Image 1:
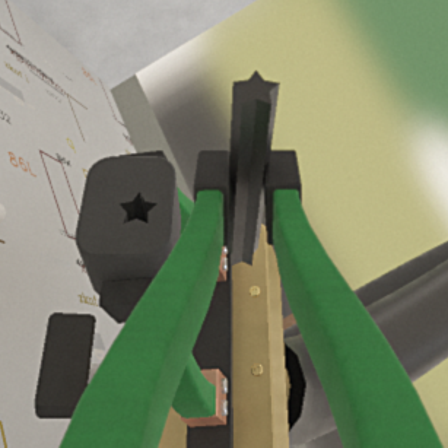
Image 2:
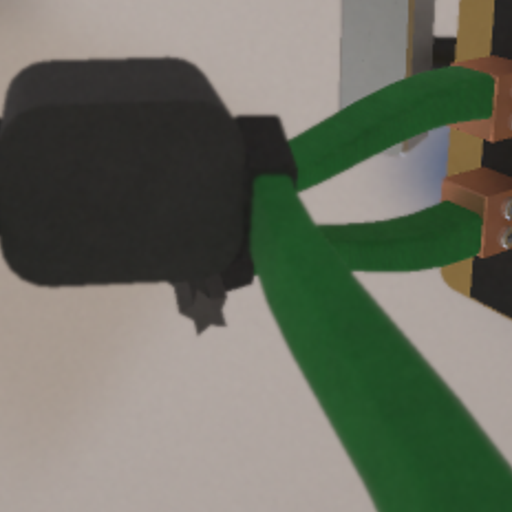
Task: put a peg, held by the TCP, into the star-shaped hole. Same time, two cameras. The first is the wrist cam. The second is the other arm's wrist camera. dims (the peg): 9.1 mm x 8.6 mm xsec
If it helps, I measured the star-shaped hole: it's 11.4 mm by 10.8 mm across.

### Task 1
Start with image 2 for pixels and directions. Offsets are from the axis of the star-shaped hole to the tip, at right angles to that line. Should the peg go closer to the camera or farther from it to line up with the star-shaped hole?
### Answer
Closer
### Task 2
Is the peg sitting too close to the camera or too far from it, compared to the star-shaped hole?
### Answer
Too far
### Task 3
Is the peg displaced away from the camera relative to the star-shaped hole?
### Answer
Yes
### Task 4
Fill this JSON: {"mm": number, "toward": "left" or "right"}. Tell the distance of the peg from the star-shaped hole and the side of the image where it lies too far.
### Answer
{"mm": 5.9, "toward": "right"}
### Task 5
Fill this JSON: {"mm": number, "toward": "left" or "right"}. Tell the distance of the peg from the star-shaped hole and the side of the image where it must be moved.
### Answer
{"mm": 5.9, "toward": "left"}
